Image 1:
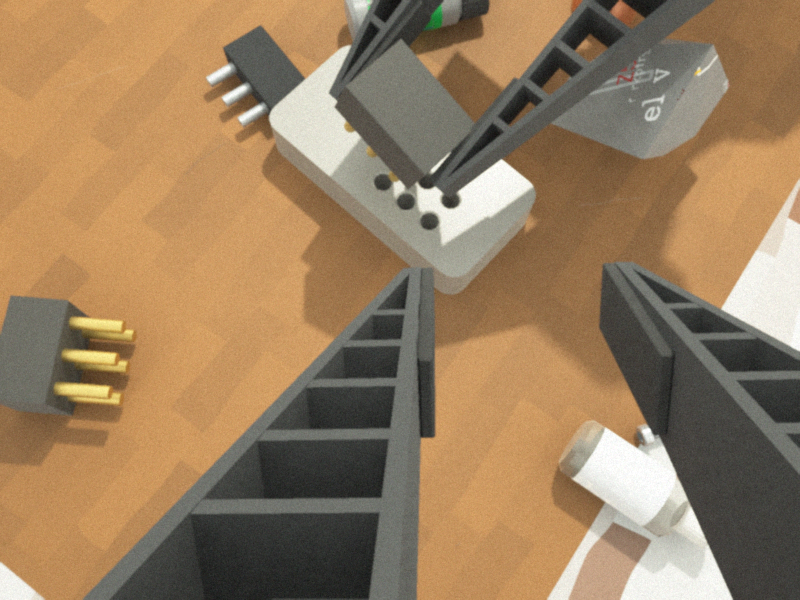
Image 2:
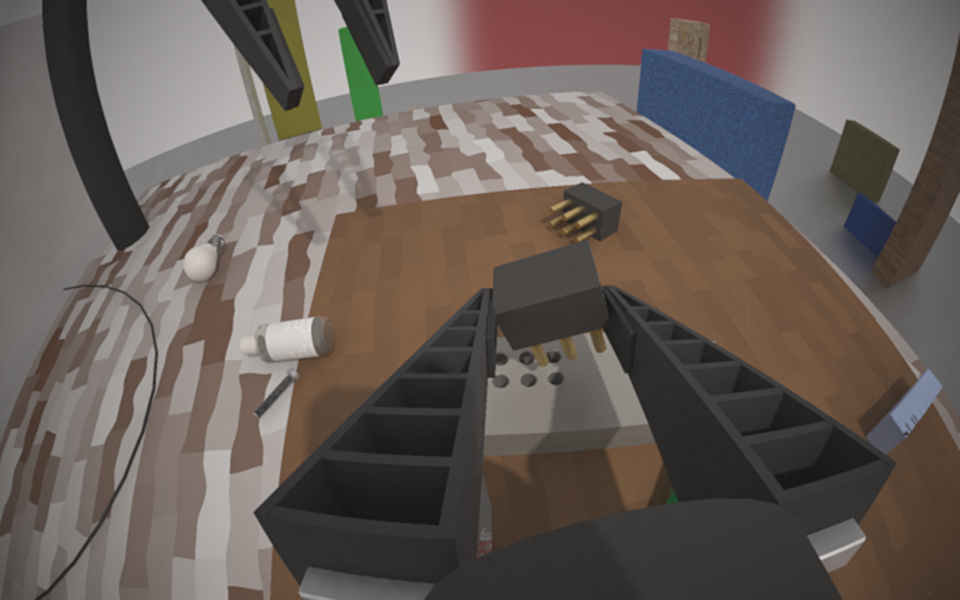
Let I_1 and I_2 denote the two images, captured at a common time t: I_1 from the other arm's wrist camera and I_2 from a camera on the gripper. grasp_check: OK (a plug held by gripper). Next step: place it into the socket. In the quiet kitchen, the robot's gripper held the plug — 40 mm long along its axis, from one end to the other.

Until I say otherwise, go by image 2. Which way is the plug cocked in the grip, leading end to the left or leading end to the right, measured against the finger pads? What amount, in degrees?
Right, 19°
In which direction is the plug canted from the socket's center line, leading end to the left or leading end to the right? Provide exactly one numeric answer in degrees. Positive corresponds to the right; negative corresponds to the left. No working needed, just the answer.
19
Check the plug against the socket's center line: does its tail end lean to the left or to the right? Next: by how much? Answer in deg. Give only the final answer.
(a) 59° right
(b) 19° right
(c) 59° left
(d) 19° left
d
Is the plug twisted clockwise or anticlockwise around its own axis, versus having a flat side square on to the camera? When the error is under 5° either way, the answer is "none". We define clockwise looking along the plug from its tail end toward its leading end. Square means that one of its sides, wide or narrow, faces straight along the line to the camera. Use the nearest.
Clockwise
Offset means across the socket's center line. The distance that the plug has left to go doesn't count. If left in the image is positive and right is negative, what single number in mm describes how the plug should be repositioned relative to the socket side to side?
+17 mm
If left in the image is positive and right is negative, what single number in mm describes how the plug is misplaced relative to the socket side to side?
-17 mm
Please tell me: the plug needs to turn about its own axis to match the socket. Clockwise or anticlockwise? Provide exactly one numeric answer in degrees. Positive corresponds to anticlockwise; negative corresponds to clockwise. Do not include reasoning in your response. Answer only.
1
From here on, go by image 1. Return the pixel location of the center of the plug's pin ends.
(384, 140)
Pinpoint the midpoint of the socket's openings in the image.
(416, 190)
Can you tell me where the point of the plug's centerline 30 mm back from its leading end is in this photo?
(405, 116)
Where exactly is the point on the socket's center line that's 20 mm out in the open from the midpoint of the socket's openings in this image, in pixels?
(418, 165)
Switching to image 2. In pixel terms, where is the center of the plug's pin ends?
(570, 343)
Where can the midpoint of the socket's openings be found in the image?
(527, 367)
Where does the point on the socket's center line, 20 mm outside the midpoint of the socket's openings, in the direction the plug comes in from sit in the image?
(528, 338)
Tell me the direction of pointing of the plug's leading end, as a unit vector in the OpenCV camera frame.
[0.38, 0.67, 0.64]
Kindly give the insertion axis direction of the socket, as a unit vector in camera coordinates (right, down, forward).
[0.05, 0.71, 0.70]
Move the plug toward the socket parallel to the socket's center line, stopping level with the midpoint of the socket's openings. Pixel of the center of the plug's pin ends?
(566, 366)
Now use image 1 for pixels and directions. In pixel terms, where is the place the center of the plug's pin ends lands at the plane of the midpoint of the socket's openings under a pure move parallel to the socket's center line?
(384, 161)
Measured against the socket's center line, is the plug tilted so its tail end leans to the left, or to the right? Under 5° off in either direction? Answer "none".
Right
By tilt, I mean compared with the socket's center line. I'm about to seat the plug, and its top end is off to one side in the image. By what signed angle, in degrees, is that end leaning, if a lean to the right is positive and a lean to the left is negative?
14°
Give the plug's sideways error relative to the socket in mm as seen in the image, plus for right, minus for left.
-13 mm
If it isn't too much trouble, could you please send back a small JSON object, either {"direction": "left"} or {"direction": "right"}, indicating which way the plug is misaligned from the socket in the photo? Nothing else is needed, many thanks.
{"direction": "left"}
